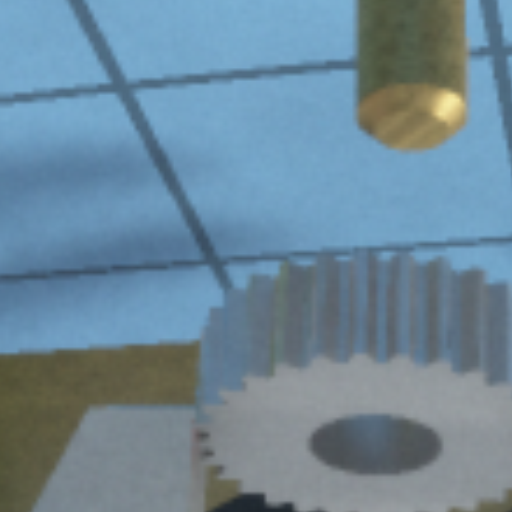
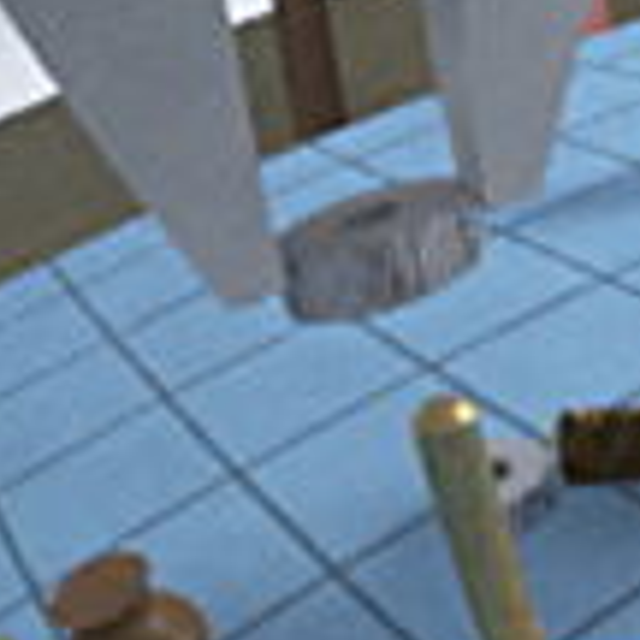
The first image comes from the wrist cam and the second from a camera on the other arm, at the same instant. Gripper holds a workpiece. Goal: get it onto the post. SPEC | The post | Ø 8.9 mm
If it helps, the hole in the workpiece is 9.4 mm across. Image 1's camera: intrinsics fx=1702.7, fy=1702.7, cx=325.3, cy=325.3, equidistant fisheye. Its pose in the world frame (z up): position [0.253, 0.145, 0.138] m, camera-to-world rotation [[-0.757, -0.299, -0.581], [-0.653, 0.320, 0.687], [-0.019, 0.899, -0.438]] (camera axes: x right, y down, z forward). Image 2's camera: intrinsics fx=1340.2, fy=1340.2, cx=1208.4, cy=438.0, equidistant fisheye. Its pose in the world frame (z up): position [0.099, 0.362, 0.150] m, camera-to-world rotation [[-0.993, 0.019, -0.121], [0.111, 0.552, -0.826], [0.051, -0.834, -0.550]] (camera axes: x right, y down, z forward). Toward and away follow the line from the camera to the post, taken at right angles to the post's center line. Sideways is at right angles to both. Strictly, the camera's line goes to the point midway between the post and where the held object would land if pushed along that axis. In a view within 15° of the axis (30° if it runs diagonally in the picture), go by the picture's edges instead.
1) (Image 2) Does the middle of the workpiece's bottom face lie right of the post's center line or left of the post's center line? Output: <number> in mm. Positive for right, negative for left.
-2.5
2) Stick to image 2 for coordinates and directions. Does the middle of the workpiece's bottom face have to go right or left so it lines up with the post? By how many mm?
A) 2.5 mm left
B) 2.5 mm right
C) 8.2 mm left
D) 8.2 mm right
B
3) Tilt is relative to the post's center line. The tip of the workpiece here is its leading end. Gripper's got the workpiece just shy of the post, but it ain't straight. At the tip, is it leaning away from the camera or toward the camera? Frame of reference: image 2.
Toward
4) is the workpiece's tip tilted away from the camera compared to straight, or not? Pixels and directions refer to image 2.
no
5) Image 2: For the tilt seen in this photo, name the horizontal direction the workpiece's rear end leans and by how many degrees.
Left, 2°
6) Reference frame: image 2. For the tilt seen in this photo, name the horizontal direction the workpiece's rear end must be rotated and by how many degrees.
Right, 2°
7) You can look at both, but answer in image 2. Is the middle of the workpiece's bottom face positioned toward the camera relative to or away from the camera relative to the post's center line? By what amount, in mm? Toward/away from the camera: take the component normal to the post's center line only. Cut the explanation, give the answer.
toward, 0.4 mm
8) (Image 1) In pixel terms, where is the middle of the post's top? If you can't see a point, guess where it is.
(412, 131)
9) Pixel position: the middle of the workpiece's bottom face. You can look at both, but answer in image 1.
(377, 348)
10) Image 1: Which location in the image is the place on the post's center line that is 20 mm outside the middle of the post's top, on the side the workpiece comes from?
(413, 365)
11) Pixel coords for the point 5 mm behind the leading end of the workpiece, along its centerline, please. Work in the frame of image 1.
(376, 408)
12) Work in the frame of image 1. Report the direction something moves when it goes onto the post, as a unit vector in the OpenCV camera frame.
[0.02, -0.90, 0.44]
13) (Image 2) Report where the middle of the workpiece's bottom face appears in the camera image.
(385, 278)
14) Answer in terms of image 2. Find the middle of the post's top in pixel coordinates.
(439, 405)
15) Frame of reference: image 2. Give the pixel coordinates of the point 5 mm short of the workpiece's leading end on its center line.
(374, 239)
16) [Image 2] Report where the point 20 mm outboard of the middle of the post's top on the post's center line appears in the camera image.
(402, 261)
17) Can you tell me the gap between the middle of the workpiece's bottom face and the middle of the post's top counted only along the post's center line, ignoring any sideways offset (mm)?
18.7 mm
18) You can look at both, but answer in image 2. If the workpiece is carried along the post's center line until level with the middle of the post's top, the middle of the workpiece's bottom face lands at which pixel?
(421, 413)
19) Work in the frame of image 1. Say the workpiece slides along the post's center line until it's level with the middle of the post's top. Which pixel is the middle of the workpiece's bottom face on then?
(379, 130)
